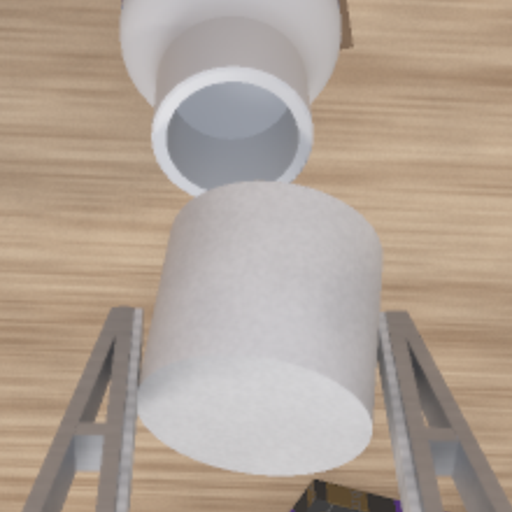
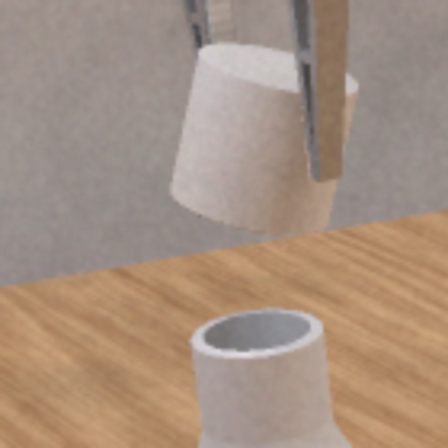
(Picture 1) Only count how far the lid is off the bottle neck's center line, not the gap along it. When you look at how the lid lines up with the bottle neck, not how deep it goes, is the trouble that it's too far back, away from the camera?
Yes

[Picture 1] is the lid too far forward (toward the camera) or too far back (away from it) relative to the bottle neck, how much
too far back, 4.8 mm

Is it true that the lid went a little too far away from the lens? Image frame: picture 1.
Yes

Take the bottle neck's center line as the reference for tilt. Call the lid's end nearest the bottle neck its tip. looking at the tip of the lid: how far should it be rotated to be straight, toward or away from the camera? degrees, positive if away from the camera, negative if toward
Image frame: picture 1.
+15.8°

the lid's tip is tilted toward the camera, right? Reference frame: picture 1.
yes

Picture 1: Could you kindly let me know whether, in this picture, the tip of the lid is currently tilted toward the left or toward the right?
The tip is tilted toward the right.

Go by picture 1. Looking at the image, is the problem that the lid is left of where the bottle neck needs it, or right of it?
It's right of it.
